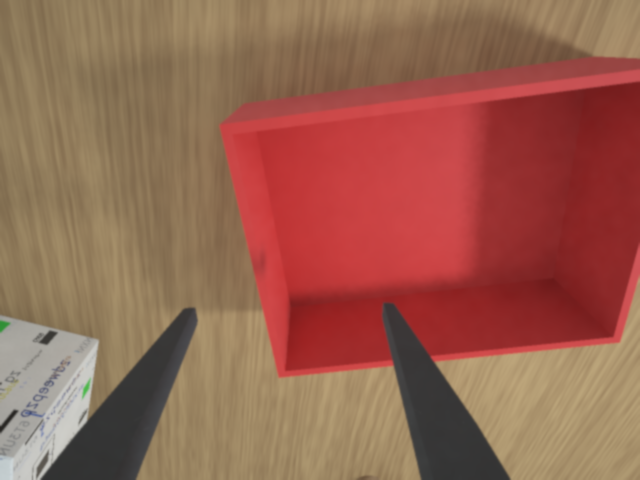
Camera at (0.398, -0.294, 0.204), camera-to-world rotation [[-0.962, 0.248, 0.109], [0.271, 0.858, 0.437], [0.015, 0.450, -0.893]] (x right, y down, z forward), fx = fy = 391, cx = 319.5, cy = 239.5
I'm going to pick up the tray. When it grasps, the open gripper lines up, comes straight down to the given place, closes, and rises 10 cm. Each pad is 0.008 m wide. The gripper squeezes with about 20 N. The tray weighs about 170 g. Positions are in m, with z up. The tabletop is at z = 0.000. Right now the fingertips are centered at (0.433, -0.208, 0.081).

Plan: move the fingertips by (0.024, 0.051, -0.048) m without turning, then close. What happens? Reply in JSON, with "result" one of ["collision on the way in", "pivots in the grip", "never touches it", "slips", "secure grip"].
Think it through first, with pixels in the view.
Open fingertips: (216, 340) and (344, 337)
Their height above the table: 0.032 m
Way in: a finger hits the tray at (348, 364).
Answer: {"result": "collision on the way in"}
